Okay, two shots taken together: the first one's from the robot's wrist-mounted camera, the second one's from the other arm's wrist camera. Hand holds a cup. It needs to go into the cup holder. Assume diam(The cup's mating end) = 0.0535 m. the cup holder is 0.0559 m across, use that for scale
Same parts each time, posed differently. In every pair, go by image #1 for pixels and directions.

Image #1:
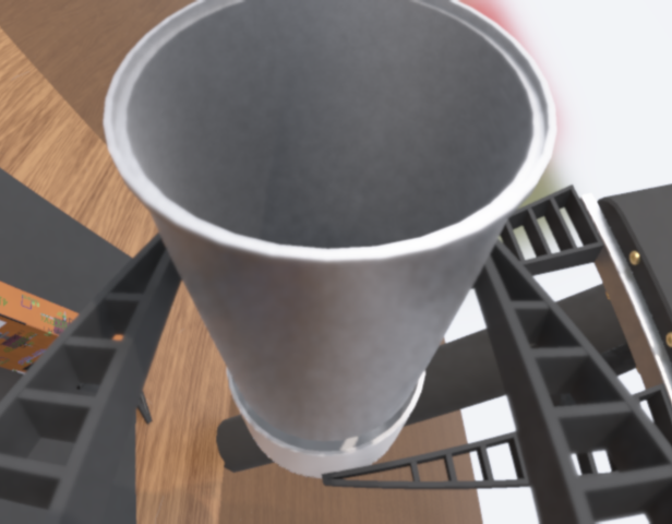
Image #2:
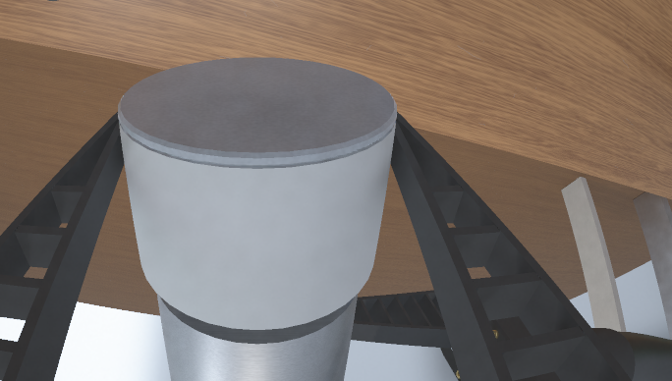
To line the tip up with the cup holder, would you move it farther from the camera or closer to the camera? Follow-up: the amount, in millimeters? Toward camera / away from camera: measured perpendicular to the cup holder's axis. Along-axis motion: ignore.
0 mm
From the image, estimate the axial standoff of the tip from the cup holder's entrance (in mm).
7 mm

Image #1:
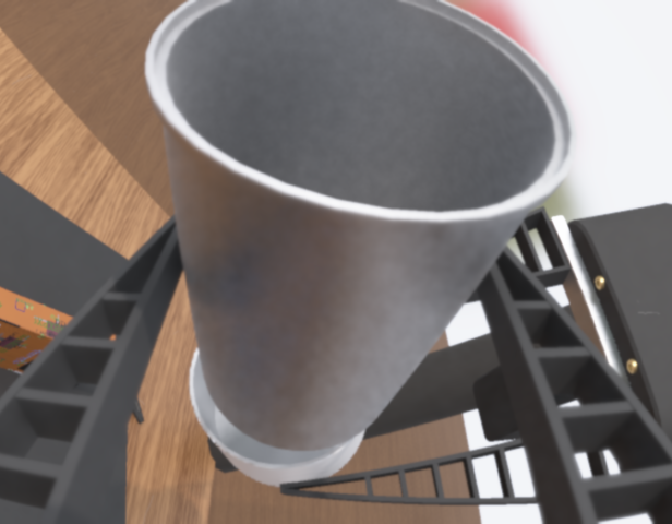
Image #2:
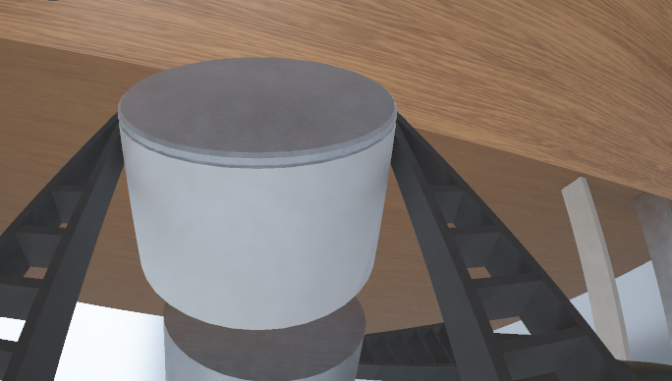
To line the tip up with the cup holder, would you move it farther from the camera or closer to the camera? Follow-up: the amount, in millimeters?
Farther, 2 mm
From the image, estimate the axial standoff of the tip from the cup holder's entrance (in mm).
18 mm

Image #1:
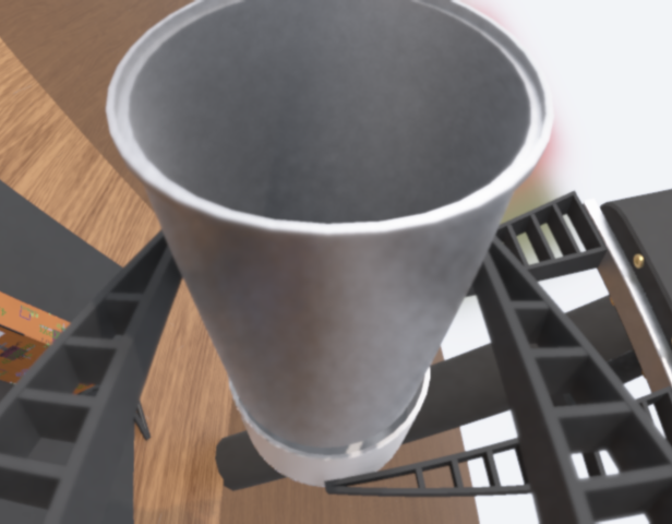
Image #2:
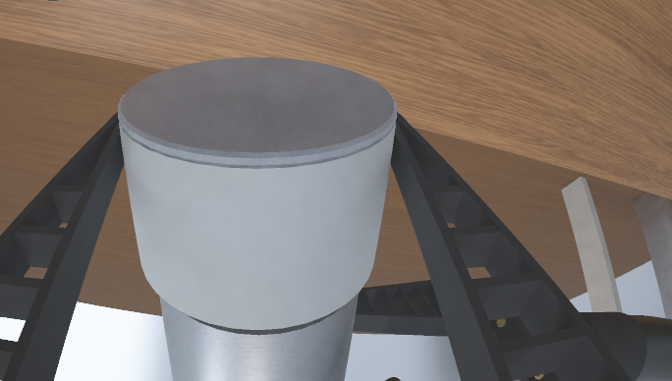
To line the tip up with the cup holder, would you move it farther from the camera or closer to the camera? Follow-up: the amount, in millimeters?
Farther, 1 mm
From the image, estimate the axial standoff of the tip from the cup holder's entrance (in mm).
5 mm

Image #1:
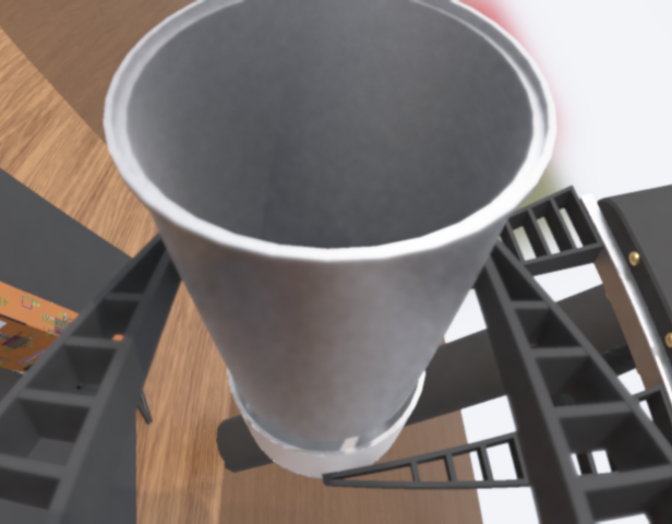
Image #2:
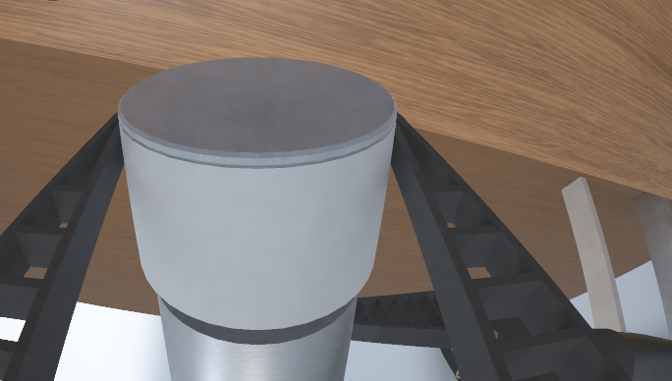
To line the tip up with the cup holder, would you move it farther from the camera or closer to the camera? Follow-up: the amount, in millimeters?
0 mm
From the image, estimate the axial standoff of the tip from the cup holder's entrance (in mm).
8 mm

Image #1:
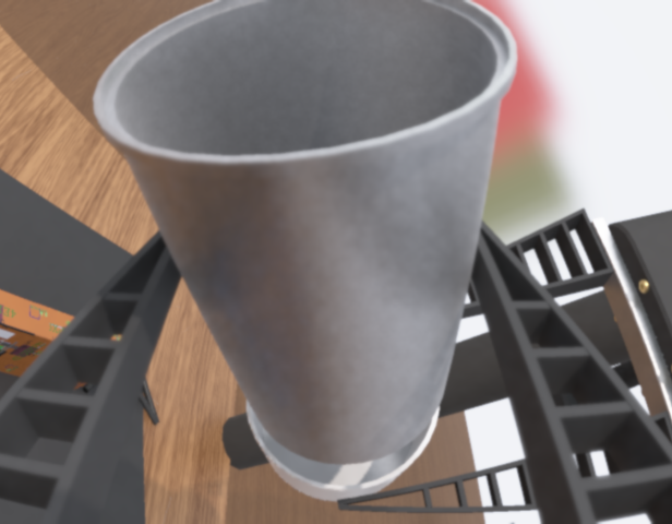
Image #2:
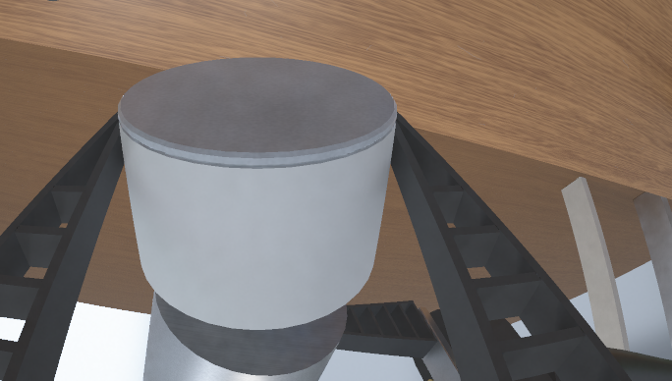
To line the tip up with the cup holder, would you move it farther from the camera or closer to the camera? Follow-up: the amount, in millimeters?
Closer, 1 mm
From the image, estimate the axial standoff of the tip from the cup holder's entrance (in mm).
17 mm

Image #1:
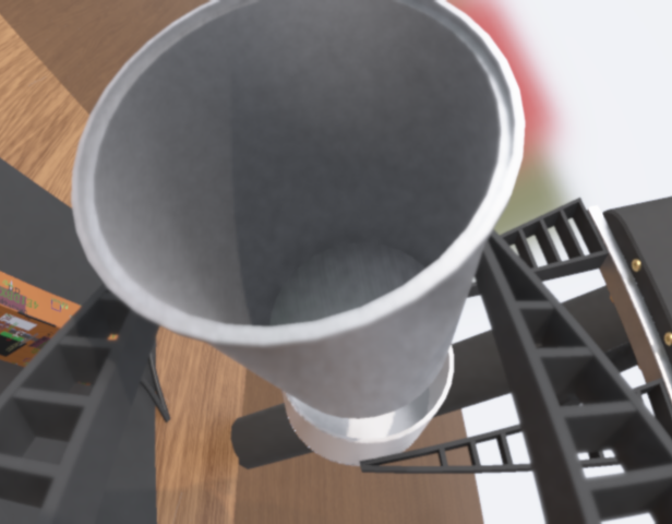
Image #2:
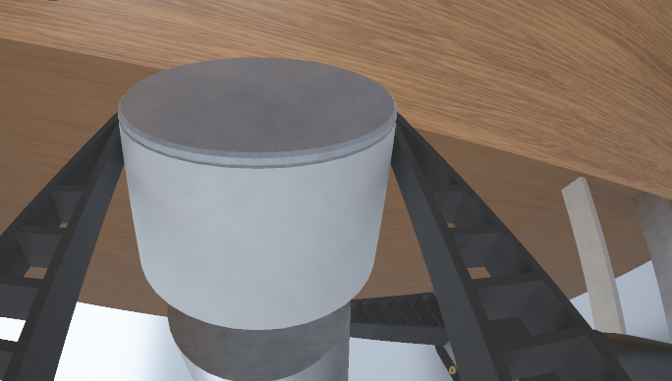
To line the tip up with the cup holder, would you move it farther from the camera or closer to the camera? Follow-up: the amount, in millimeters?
Farther, 1 mm
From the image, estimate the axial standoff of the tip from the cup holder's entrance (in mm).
24 mm
